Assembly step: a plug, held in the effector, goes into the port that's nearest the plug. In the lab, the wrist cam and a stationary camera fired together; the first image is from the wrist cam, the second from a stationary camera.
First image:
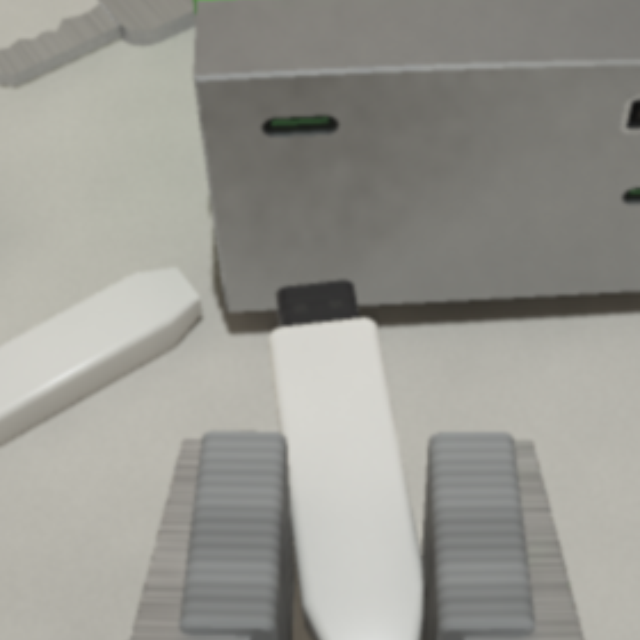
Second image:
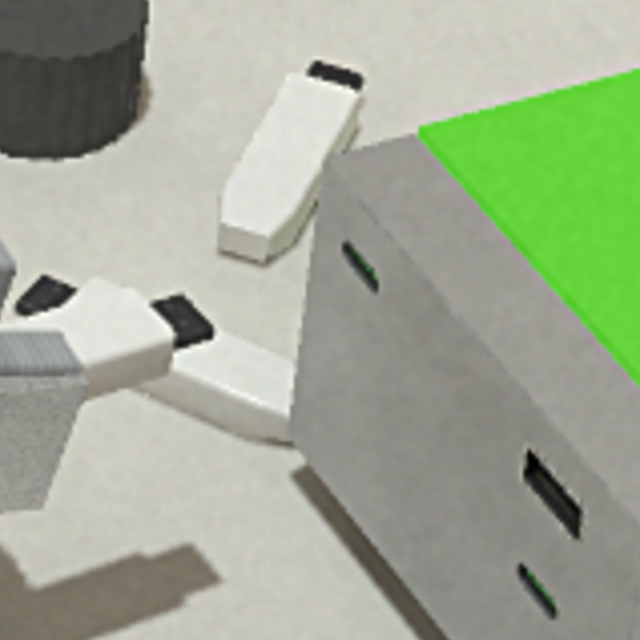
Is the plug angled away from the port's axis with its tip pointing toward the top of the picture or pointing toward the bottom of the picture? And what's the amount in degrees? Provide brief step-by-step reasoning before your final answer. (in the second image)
Tip at (197, 316)
10 mm back along its center line: (130, 336)
If it were straight, that would be at (126, 335)
The difference has a component of 1.9 px toward the bottom of the picture
At about 8.3 px/mm, that's 1.9 / 8.3 = 0.2 mm
Its back end leans asin(0.2 / 10) = 1° that way, so its tip points toward the top of the picture
=> Up, 1°
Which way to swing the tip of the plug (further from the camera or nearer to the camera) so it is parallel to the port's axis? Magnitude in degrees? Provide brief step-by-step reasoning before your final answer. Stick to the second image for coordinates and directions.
If it were straight, the plug would be seen about 65° from end-on
It's seen about 60° from end-on
Its back end leans 65 - 60 = 5° nearer to the camera, so its tip points further from the camera
=> Nearer, 5°
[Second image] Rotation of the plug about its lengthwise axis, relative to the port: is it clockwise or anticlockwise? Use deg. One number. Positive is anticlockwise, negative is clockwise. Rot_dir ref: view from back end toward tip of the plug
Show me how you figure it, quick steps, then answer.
Across its tip, its midline runs from (196, 324) to (199, 308)
Matched to the port, that would run from (196, 324) to (199, 308)
So it's rolled about 0°
=> 0
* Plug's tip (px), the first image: (314, 289)
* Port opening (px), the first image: (300, 126)
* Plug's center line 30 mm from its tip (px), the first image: (354, 542)
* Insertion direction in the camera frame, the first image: [-0.07, -0.80, 0.60]
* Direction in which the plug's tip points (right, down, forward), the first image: [-0.15, -0.77, 0.63]
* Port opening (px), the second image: (360, 267)
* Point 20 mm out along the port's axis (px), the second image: (221, 305)
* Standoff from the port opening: 23.8 mm
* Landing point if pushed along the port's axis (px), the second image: (363, 270)
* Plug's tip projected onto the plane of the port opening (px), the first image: (306, 126)
